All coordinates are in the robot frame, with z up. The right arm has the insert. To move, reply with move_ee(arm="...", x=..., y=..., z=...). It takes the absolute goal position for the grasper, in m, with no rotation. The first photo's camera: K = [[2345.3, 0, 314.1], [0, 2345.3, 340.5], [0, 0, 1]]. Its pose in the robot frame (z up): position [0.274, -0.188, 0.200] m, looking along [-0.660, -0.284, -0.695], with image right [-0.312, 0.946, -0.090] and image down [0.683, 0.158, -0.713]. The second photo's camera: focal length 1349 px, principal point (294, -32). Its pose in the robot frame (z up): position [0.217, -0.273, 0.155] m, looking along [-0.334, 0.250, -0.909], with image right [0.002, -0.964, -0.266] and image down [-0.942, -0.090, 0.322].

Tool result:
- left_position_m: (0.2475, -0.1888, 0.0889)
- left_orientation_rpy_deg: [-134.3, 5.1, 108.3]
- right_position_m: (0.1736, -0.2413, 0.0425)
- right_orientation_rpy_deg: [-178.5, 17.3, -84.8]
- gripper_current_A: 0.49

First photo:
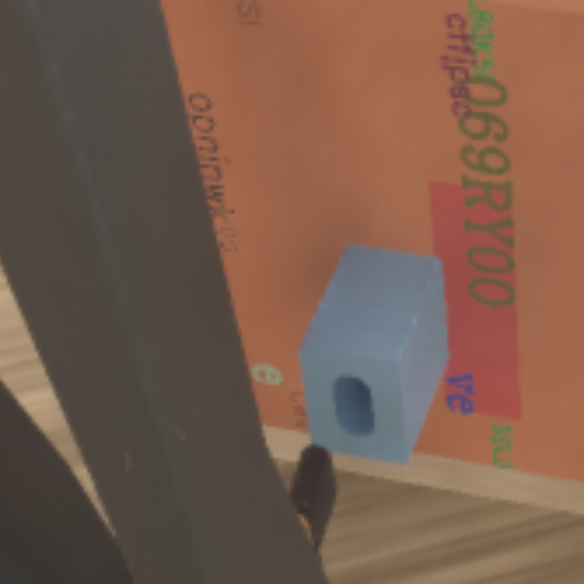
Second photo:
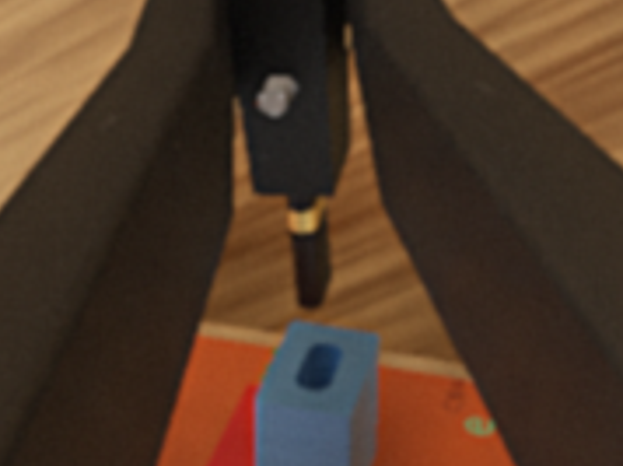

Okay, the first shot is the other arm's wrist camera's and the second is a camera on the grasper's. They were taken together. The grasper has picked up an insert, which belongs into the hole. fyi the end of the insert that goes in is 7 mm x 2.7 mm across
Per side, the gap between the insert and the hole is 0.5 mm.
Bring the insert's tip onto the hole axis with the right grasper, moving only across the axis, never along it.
move_ee(arm="right", x=0.1736, y=-0.2414, z=0.0408)

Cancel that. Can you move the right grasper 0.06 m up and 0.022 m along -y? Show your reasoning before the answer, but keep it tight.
Now at (0.1736, -0.2413, 0.0425)
Move by (0.0000, -0.0220, 0.0600)
x: 0.1736 + 0.0000 = 0.1736
y: -0.2413 - 0.0220 = -0.2633
z: 0.0425 + 0.0600 = 0.1025
So: move_ee(arm="right", x=0.1736, y=-0.2633, z=0.1025)
